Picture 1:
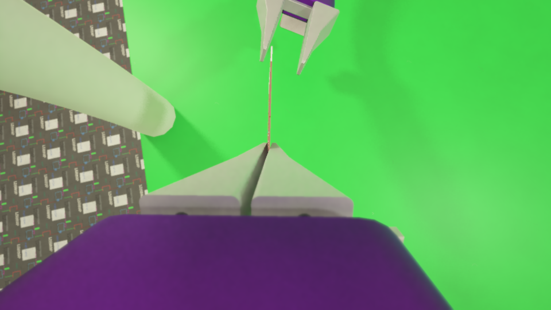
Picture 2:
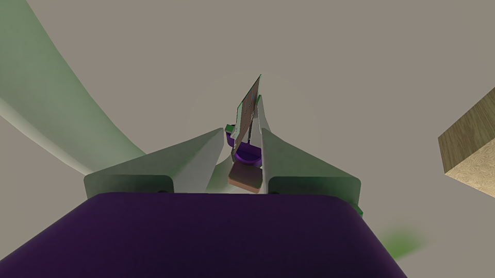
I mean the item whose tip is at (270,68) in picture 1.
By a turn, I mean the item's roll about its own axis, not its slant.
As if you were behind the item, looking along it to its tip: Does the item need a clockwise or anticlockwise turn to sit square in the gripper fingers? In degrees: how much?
5.5° anticlockwise
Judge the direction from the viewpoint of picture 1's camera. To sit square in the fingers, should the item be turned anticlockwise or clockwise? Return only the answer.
anticlockwise
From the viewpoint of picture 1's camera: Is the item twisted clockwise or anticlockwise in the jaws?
clockwise
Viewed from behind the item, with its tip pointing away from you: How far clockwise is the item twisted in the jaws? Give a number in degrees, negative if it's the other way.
5.5
